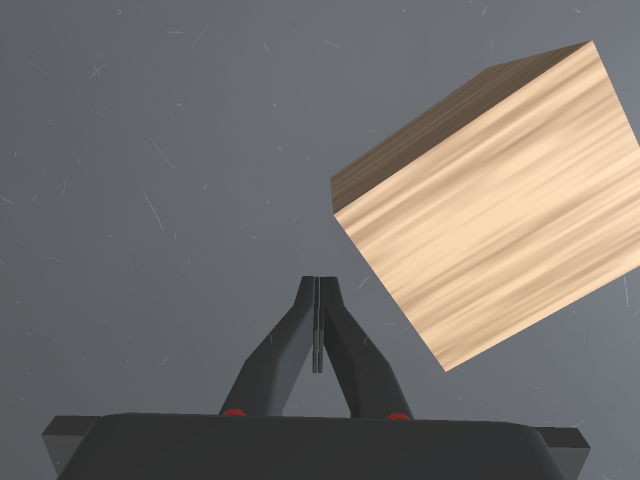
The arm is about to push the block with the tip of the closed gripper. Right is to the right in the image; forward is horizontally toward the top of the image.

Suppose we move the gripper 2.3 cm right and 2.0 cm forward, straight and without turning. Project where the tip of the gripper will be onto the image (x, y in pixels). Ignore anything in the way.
(379, 248)

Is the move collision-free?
No

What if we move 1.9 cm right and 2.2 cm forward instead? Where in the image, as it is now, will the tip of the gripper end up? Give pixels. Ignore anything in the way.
(368, 244)

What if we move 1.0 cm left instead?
(294, 295)

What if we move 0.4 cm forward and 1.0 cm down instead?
(319, 276)

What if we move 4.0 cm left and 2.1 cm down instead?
(232, 274)

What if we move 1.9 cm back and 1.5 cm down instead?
(319, 318)

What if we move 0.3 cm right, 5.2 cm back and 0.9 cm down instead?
(326, 388)
